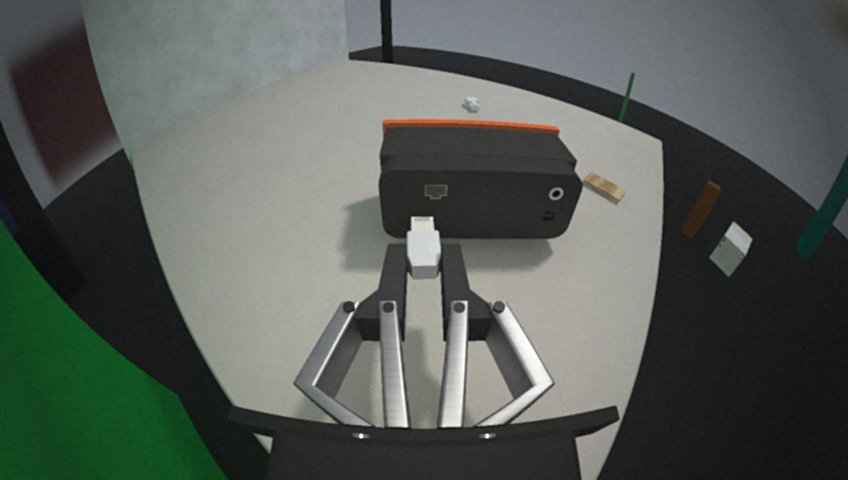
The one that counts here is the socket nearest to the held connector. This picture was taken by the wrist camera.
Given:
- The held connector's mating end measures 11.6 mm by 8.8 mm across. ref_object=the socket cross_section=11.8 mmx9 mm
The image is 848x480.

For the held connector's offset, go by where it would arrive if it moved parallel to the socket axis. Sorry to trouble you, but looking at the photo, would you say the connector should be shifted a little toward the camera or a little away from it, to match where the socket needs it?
toward

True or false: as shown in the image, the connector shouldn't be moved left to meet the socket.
True

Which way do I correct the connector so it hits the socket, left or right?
right

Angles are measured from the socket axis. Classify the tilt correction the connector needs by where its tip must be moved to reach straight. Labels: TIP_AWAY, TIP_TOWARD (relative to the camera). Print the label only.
TIP_TOWARD

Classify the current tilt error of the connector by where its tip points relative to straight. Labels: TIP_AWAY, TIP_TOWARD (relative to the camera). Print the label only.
TIP_AWAY

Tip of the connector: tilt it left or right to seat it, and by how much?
Right by 2°
